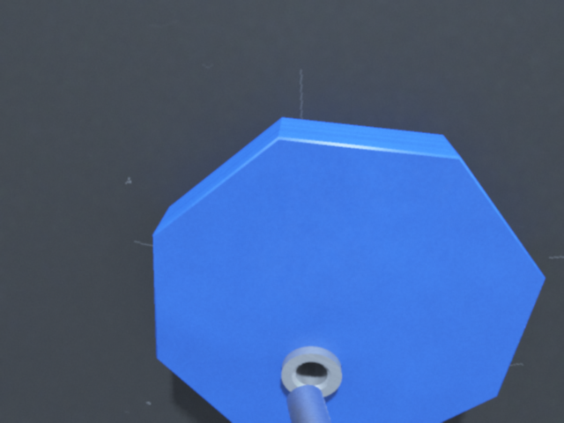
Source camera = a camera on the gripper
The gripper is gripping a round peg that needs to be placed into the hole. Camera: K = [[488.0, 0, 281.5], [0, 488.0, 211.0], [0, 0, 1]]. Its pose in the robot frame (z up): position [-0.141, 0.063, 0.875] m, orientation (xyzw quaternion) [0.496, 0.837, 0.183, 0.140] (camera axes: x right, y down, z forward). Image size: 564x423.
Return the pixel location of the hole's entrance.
(311, 376)
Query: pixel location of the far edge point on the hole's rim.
(311, 388)
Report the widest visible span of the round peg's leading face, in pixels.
37
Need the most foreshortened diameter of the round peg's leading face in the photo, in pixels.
26
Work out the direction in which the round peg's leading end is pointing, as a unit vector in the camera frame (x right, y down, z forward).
[-0.17, -0.44, 0.88]
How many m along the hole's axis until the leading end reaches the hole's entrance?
0.0156 m
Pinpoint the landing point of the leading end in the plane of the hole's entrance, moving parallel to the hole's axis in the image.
(305, 348)
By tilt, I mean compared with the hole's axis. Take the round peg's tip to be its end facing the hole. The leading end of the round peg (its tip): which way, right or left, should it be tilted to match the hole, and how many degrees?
Right, 13°
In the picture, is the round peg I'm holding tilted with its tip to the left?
Yes
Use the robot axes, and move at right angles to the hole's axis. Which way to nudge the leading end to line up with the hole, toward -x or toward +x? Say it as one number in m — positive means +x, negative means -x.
0.0073
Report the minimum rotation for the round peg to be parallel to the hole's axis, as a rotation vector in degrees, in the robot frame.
[11, 6, 0]
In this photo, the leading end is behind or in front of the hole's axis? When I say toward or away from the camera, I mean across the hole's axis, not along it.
in front
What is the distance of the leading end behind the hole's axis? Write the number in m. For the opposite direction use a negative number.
-0.0093
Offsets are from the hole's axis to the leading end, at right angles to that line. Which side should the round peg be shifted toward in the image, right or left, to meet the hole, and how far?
Right, 1.6 mm
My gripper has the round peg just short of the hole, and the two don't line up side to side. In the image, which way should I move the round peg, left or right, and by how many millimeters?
Right, 1.6 mm
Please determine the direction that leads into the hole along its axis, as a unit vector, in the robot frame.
[0.00, 0.00, -1.00]
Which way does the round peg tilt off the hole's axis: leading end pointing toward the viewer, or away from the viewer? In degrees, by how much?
0°
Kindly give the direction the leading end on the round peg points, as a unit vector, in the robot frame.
[0.10, -0.19, -0.98]
